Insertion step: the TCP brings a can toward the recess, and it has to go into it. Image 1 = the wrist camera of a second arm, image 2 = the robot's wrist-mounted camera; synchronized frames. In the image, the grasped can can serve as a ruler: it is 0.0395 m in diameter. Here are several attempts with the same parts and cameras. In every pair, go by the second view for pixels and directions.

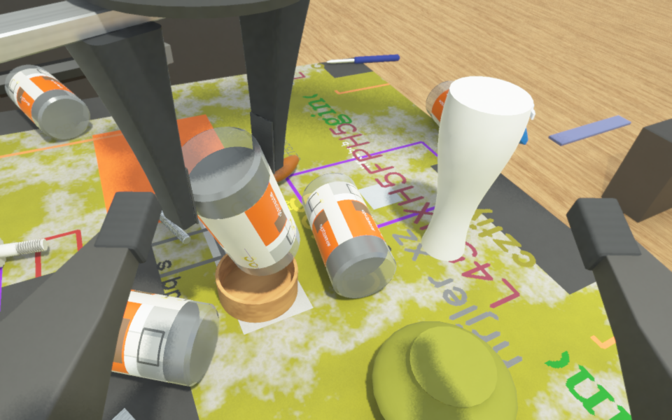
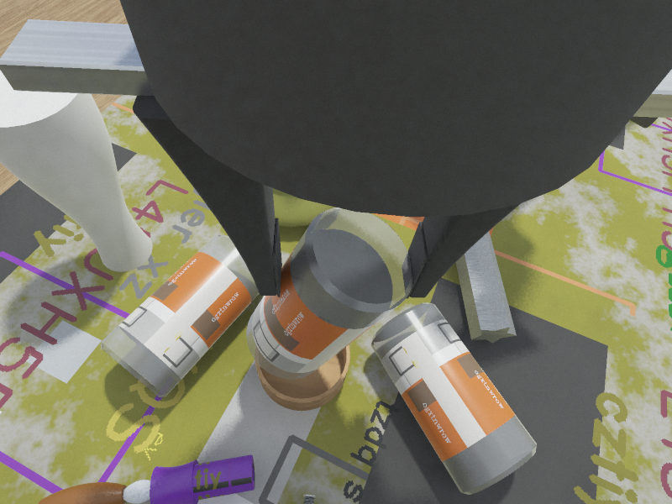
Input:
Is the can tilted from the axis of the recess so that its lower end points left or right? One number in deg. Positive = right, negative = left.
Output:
-20
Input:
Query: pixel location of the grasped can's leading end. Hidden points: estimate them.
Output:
x=287, y=337
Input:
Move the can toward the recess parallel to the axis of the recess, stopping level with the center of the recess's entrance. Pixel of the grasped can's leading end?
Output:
x=288, y=349
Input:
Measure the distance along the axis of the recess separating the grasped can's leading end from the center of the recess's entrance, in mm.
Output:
16.6 mm

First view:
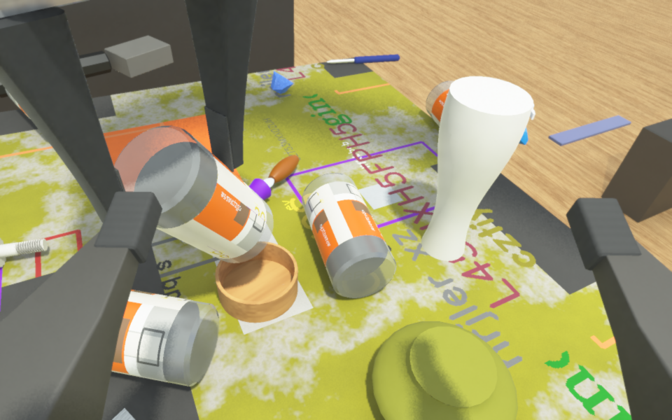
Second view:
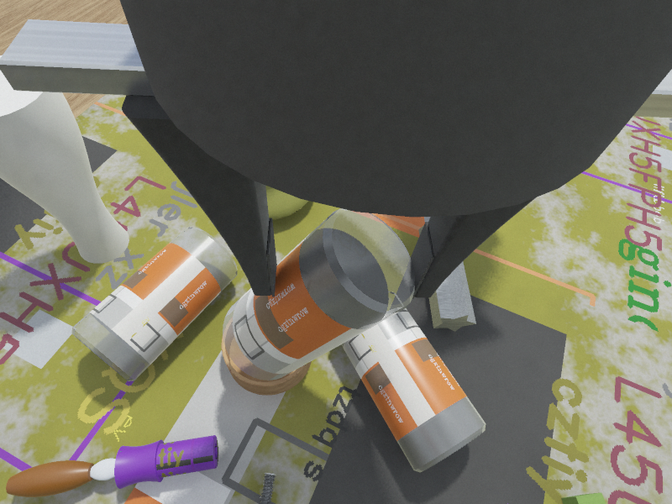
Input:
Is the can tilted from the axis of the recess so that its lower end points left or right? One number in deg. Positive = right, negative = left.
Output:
-32
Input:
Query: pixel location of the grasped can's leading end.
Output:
x=262, y=337
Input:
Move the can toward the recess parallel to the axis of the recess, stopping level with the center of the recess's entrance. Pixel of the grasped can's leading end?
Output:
x=266, y=357
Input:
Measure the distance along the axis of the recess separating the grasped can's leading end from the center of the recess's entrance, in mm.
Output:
27.8 mm

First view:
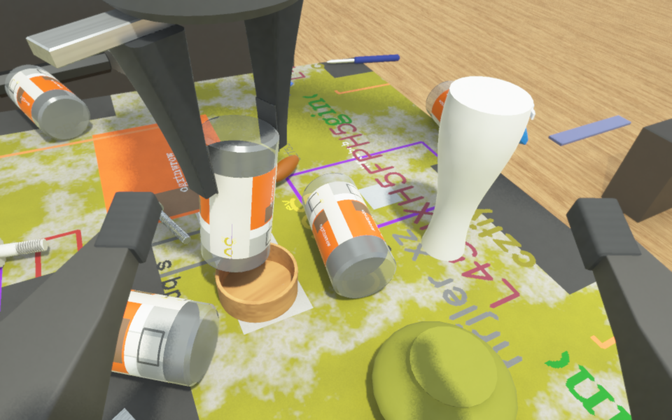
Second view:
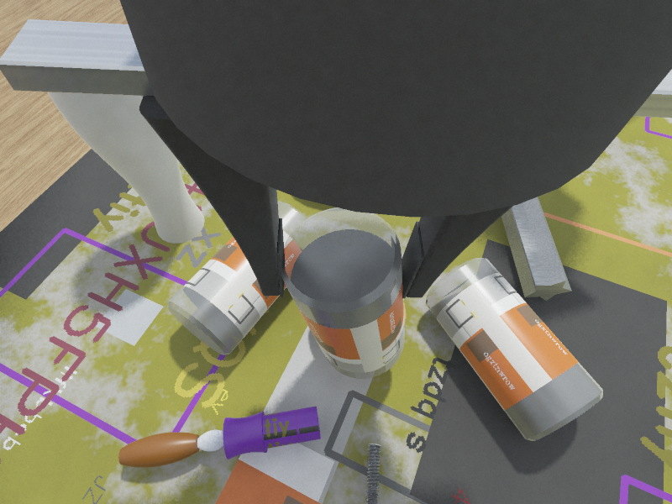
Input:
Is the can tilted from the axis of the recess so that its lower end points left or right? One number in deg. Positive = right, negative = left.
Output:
9
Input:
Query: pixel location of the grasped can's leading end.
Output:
x=362, y=338
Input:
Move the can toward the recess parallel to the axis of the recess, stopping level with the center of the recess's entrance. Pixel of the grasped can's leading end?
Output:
x=362, y=341
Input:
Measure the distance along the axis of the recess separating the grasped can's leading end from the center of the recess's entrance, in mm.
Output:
4.9 mm

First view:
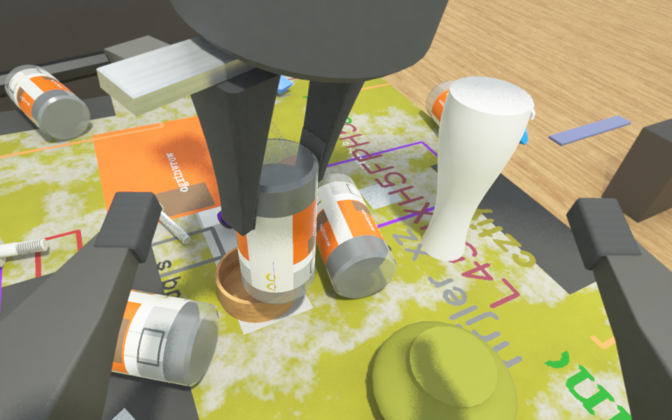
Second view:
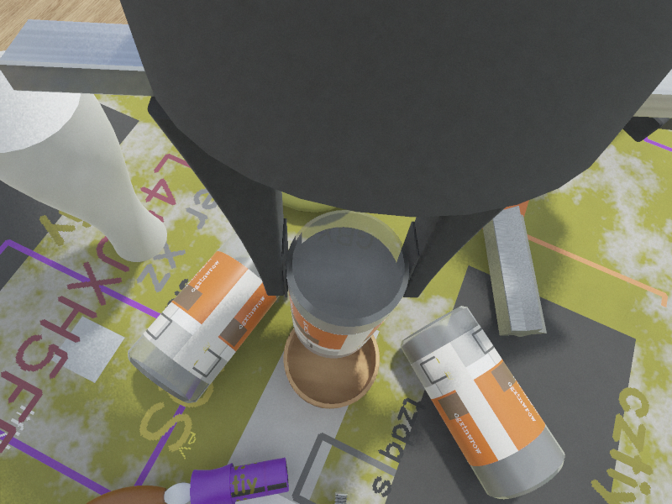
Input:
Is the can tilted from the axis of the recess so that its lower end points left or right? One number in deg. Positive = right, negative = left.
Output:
0
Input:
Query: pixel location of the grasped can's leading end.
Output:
x=333, y=317
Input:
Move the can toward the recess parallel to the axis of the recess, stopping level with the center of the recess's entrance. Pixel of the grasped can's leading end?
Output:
x=332, y=321
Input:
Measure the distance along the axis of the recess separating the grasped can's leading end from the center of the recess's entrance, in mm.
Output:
8.1 mm
